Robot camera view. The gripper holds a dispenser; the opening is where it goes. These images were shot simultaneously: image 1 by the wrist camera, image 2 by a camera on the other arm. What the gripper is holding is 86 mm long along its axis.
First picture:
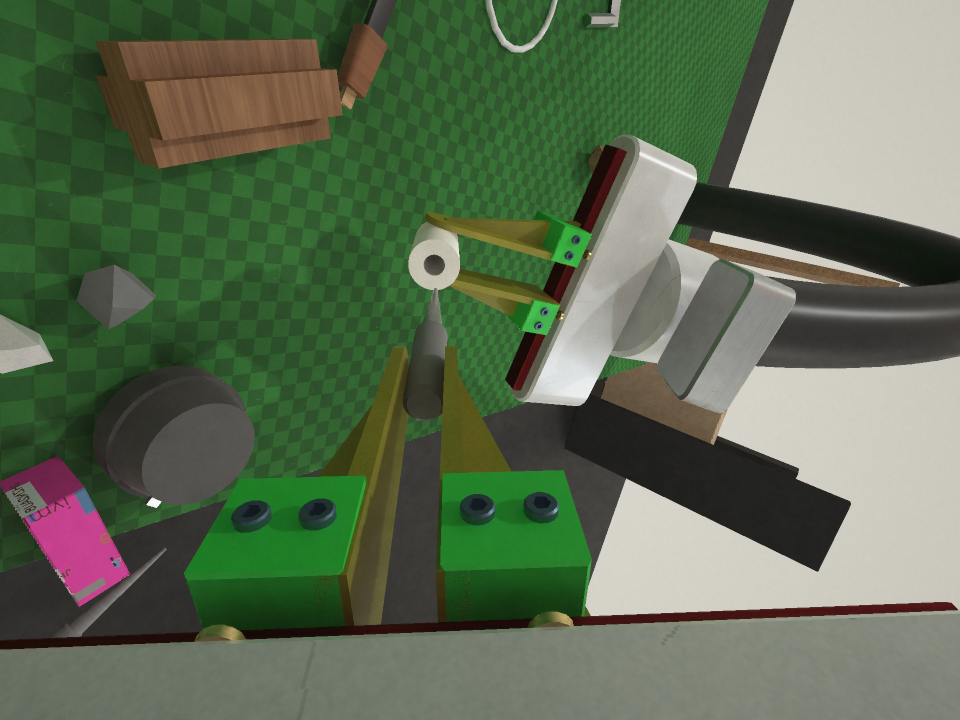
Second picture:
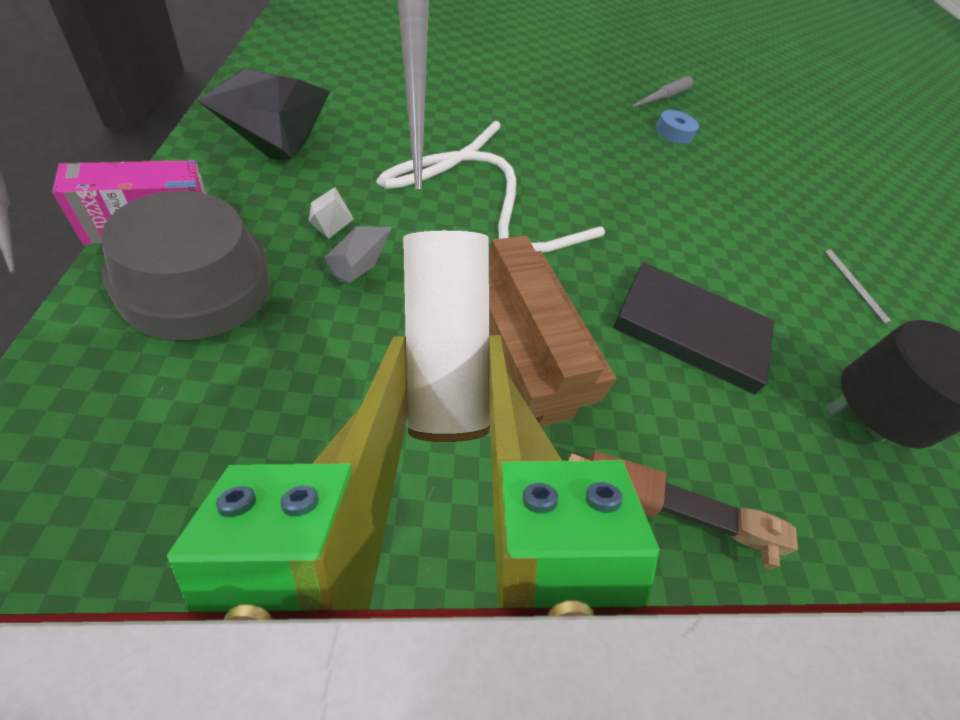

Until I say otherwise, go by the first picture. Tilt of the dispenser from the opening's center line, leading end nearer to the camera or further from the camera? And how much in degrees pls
0.3° nearer
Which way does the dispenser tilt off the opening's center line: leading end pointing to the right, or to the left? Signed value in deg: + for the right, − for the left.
0.4
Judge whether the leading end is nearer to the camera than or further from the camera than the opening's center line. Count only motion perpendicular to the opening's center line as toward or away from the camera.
further
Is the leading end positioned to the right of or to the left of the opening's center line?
right
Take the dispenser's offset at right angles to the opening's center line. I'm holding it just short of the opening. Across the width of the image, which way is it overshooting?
To the right.
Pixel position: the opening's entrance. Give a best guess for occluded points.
(434, 265)
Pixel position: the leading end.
(435, 289)
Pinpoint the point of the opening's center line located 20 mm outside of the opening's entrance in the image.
(432, 279)
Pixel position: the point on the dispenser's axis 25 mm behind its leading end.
(433, 312)
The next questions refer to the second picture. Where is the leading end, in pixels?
(418, 189)
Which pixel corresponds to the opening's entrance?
(446, 238)
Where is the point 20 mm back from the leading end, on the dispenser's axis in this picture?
(416, 101)
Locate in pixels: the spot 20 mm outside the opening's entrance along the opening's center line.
(444, 152)
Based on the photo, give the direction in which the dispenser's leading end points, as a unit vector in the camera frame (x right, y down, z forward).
[0.02, 1.00, 0.08]
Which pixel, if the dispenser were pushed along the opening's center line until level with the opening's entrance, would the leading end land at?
(419, 236)
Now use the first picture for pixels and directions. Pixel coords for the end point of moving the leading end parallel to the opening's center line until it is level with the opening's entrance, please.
(436, 281)
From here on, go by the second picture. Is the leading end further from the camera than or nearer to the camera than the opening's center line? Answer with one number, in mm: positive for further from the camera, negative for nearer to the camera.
-2.3
